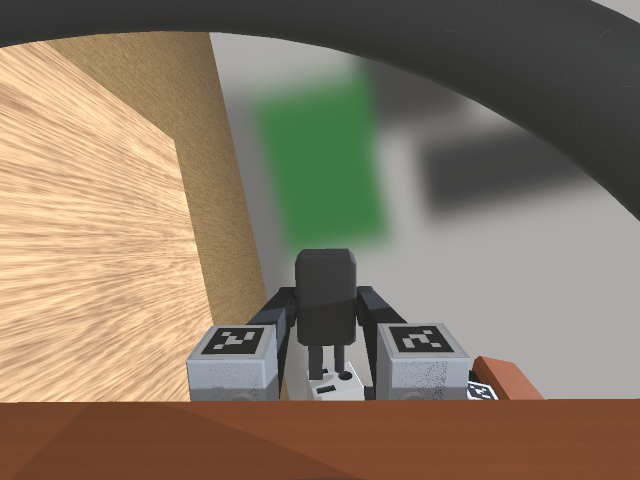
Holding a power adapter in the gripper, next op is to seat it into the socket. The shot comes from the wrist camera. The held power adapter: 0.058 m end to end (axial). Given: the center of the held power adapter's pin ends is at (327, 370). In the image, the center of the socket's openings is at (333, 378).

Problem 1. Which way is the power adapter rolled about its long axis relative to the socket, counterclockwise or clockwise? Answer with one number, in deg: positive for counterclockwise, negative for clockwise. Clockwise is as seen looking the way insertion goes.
-14
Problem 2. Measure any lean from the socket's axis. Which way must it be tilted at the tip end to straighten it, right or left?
right
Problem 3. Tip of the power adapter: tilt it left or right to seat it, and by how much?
Right by 2°
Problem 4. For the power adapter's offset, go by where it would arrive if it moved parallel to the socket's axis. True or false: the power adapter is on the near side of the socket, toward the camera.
False
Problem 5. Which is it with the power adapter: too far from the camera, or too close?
Too far from the camera, 4.1 mm.
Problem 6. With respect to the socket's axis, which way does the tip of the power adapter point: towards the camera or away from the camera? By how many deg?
1° towards
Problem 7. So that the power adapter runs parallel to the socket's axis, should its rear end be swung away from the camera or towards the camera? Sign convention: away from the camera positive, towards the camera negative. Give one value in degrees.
-1
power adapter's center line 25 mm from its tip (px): (326, 322)
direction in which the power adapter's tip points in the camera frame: [0.02, 0.98, 0.20]
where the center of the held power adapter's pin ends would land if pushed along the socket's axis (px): (327, 372)
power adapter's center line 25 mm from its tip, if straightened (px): (324, 323)
